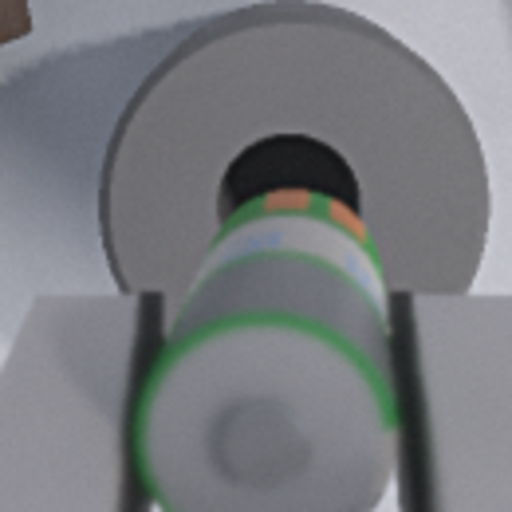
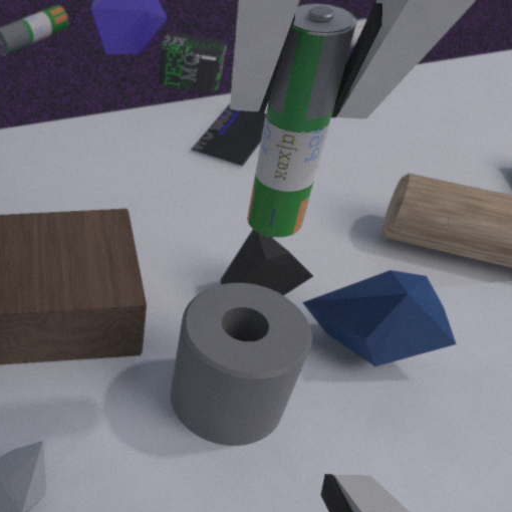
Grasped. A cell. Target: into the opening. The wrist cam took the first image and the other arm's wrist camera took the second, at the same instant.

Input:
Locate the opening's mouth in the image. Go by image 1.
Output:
(289,205)
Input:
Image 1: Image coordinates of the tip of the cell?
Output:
(293,276)
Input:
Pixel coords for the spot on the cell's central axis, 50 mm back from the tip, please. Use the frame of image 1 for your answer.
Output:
(265,441)
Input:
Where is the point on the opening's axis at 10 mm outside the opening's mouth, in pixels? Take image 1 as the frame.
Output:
(289,219)
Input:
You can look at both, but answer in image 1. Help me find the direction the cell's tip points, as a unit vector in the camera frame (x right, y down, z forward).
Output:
[0.04, -0.05, 1.00]
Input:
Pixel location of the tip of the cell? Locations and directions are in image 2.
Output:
(274,221)
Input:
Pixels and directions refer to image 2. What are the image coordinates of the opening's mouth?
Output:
(245,324)
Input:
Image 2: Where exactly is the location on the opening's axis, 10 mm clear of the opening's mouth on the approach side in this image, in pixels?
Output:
(251,301)
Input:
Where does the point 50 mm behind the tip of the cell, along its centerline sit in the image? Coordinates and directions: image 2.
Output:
(320,17)
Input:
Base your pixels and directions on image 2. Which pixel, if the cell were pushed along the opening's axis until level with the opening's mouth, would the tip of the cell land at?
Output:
(245,324)
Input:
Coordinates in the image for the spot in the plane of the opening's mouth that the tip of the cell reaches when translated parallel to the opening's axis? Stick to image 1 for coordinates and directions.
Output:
(289,207)
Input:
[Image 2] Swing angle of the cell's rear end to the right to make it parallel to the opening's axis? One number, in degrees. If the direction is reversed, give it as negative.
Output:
+2
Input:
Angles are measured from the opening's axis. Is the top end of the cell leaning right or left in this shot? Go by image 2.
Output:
Left.
